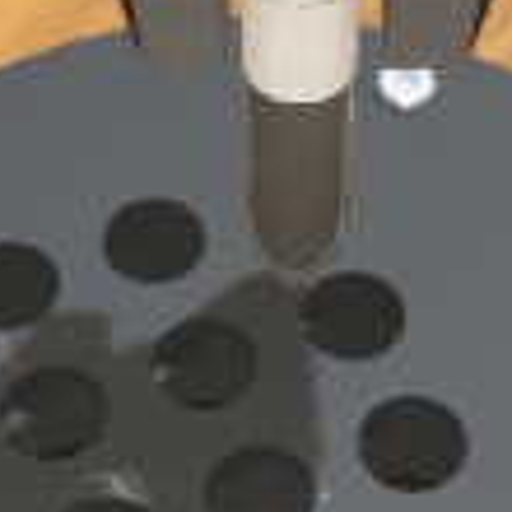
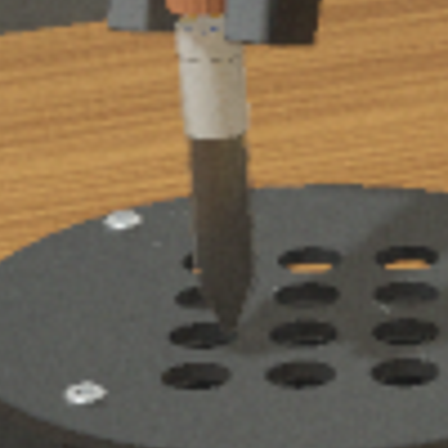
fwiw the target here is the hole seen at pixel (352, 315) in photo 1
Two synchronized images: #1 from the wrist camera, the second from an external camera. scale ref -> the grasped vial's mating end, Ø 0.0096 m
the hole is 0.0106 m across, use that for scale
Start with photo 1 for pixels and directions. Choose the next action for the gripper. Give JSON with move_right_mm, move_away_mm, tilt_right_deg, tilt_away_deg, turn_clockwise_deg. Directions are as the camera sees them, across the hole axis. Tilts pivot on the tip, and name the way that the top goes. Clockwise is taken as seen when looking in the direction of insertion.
{"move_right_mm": 5.9, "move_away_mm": -2.4, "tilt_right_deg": -1, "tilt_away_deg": -1, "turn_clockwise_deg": 0}
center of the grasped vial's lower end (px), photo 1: (293, 279)
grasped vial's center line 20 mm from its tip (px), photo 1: (297, 153)
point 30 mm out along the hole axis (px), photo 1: (360, 127)
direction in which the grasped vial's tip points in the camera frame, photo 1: [-0.02, 0.51, 0.86]
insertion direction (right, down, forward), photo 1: [0.00, 0.49, 0.87]
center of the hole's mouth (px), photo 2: (202, 335)
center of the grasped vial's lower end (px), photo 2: (230, 331)
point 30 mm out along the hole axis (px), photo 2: (194, 150)
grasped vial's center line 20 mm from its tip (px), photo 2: (221, 208)
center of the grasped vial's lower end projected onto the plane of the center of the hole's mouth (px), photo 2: (230, 346)
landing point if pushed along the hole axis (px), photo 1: (293, 293)
